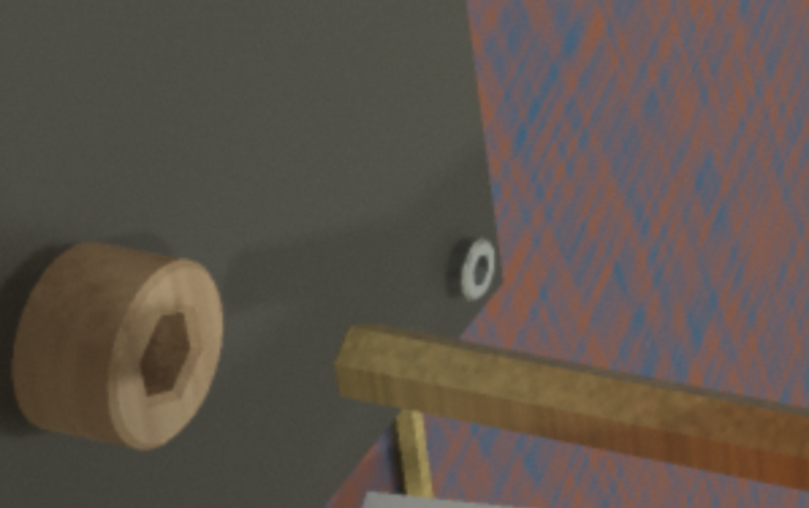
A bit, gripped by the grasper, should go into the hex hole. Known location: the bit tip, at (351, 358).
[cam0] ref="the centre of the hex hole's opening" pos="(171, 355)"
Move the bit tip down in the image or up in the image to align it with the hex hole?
down
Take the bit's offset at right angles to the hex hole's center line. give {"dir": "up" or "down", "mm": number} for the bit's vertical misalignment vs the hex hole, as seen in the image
{"dir": "up", "mm": 1.9}
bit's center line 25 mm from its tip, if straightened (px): (738, 435)
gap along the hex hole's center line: 9.5 mm
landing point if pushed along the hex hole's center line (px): (212, 330)
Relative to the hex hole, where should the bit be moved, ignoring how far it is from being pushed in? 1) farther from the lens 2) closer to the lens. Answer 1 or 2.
2
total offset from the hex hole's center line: 4.1 mm
